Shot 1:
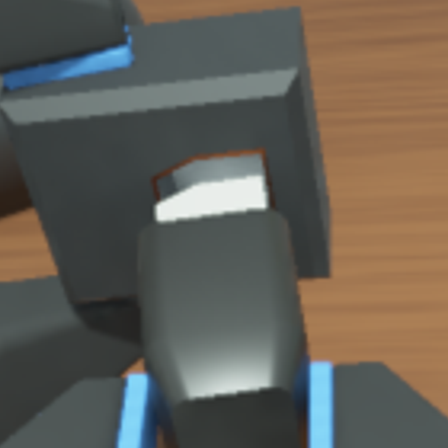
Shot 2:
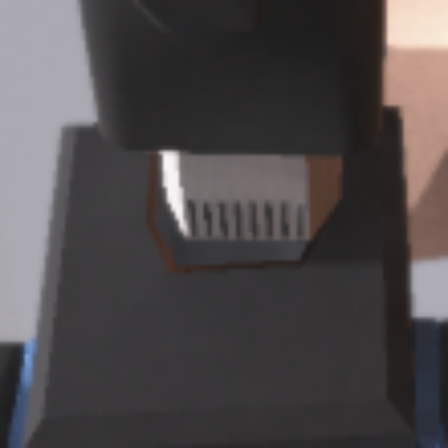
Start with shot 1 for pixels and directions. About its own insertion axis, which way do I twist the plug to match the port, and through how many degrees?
Counterclockwise, through 3 degrees.

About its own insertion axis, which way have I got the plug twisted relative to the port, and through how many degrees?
Clockwise, through 3 degrees.

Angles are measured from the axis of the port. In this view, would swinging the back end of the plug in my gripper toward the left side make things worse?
No

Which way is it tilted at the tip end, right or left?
left

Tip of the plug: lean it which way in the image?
Right

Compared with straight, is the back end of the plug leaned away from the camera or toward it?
Away from the camera

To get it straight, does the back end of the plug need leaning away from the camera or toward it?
Toward the camera

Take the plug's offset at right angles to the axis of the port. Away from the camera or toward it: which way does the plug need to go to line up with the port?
toward
